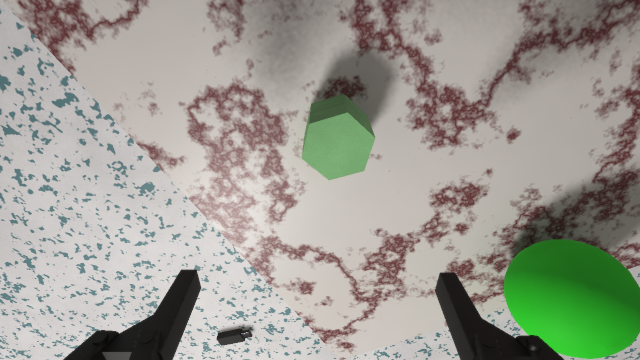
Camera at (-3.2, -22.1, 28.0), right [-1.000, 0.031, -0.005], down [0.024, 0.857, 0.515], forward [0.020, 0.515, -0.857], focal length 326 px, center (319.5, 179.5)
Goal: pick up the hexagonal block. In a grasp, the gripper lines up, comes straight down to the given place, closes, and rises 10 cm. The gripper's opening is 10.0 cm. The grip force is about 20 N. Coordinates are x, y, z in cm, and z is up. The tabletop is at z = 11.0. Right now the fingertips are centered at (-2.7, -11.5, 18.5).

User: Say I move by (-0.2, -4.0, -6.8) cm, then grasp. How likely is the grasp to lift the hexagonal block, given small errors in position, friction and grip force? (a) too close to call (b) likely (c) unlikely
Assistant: b
